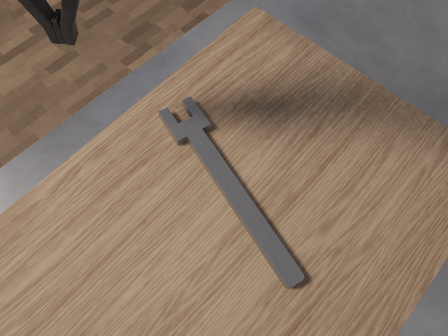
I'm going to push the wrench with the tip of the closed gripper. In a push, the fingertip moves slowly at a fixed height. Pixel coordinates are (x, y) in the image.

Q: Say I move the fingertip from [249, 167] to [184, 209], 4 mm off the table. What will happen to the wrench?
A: It slides, and turns clockwise by about 25° (seen from above).
